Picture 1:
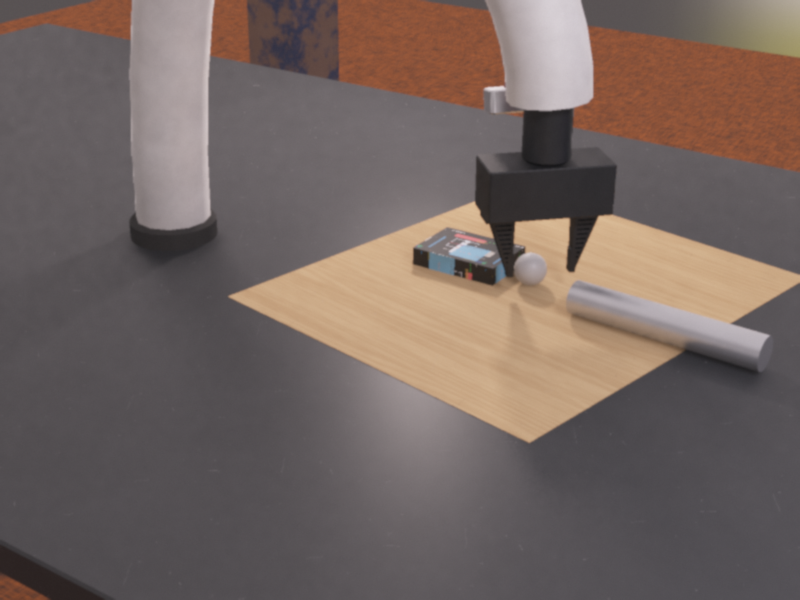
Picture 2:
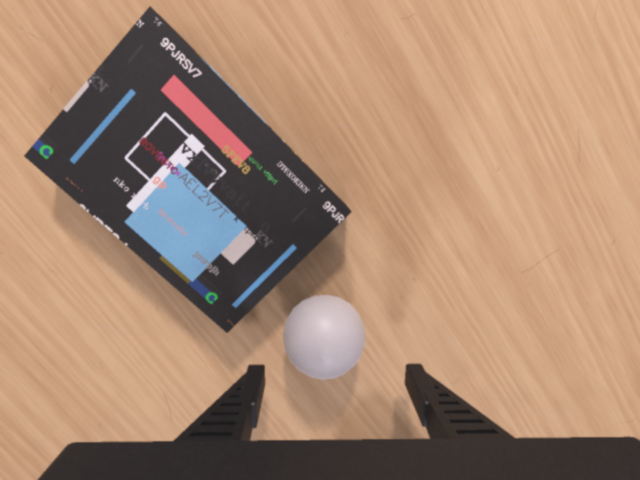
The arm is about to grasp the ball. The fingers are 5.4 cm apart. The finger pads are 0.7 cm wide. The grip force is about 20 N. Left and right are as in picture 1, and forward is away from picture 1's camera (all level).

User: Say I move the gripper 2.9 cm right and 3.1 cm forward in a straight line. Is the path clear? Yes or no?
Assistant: No
